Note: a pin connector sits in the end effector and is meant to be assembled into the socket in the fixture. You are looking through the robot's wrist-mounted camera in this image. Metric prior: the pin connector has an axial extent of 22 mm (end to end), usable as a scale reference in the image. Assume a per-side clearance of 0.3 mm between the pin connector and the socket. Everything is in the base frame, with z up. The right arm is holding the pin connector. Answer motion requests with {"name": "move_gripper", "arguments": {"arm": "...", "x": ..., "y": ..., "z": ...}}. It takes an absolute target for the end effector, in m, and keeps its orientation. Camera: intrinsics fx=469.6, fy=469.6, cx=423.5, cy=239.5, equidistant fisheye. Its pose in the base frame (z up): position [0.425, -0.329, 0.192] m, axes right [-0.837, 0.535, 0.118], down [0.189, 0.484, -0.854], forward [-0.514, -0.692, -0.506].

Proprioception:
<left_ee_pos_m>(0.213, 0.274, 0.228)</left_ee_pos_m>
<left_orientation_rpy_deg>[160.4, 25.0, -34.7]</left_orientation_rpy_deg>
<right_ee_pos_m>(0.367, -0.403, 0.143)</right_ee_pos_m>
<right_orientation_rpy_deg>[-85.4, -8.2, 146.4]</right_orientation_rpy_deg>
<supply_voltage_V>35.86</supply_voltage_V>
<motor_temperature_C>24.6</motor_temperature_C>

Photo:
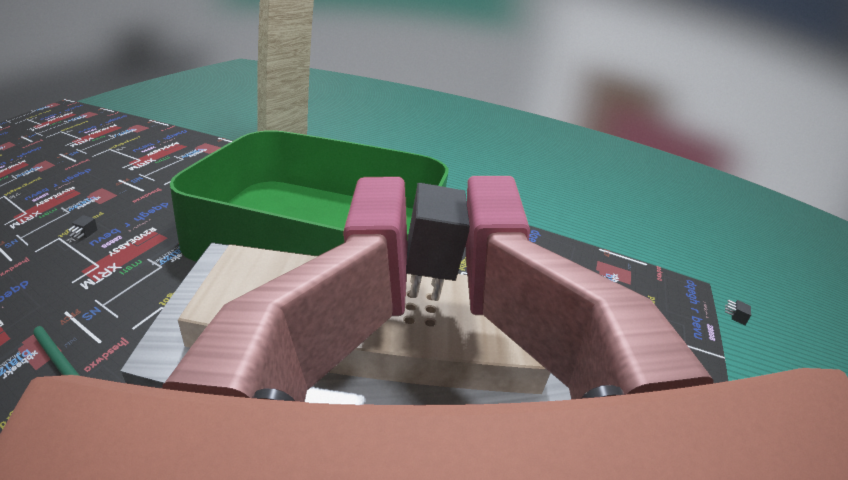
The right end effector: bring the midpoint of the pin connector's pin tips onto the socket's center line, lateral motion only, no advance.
{"name": "move_gripper", "arguments": {"arm": "right", "x": 0.367, "y": -0.403, "z": 0.143}}
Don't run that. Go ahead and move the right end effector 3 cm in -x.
{"name": "move_gripper", "arguments": {"arm": "right", "x": 0.337, "y": -0.403, "z": 0.143}}
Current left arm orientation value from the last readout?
[160.4, 25.0, -34.7]
